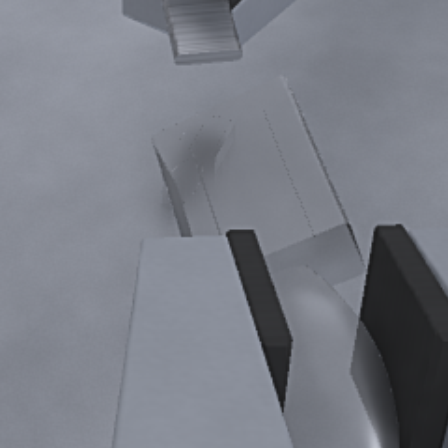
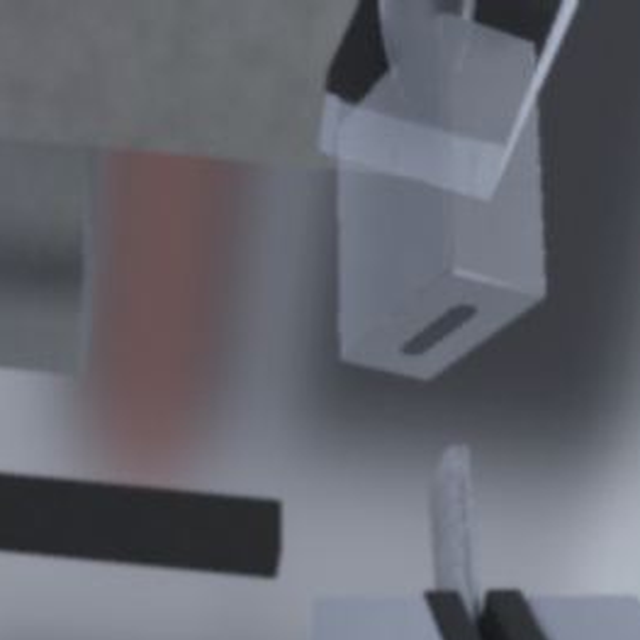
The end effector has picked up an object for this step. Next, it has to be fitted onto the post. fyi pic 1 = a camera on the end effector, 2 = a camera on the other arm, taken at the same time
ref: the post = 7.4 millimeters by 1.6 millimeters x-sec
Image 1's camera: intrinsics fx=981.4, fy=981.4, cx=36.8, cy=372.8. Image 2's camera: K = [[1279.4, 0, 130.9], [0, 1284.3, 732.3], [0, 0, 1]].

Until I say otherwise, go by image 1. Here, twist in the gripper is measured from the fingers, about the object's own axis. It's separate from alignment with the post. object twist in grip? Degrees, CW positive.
-24°
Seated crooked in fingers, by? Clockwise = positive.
-24°
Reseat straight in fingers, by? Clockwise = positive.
+24°
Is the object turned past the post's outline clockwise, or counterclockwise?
counterclockwise
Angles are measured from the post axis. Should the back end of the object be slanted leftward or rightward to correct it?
It should be slanted leftward.
